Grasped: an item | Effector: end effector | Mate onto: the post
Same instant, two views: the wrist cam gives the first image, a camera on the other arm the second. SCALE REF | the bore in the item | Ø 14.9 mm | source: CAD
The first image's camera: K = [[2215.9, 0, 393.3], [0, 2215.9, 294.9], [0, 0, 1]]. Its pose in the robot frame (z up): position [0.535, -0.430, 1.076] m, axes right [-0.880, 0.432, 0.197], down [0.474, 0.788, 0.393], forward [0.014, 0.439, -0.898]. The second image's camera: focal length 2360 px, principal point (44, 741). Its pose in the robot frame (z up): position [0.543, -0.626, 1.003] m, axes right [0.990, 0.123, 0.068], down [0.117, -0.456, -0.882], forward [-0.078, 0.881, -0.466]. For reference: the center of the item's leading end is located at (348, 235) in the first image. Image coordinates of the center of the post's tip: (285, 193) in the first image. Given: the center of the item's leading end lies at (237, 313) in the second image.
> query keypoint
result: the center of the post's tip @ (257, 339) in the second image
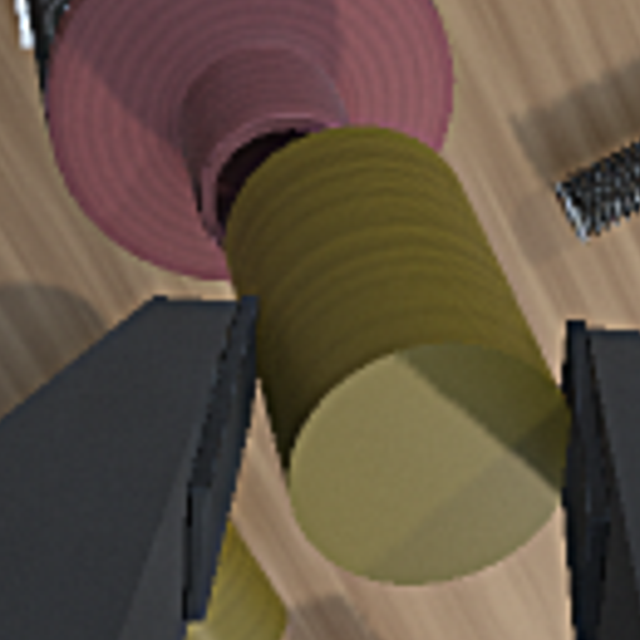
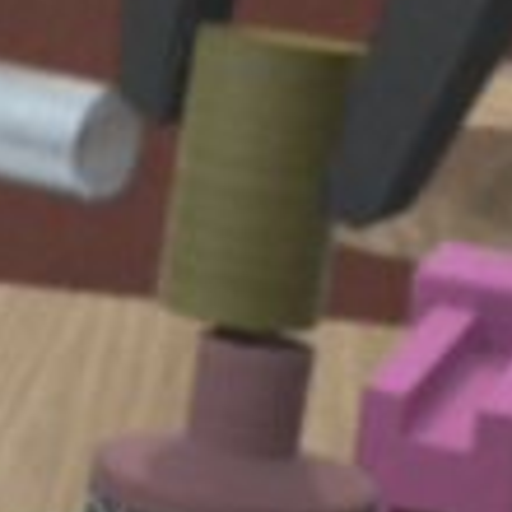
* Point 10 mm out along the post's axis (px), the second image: (272, 252)
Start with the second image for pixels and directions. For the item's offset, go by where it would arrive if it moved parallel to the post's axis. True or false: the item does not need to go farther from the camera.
True
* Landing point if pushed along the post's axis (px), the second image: (235, 328)
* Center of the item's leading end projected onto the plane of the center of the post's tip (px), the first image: (343, 224)
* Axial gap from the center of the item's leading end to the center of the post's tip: 1.7 mm
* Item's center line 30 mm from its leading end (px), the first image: (430, 459)
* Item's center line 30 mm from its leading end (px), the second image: (282, 46)
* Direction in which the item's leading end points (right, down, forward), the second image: [-0.14, 0.92, 0.36]
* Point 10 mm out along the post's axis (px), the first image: (307, 259)
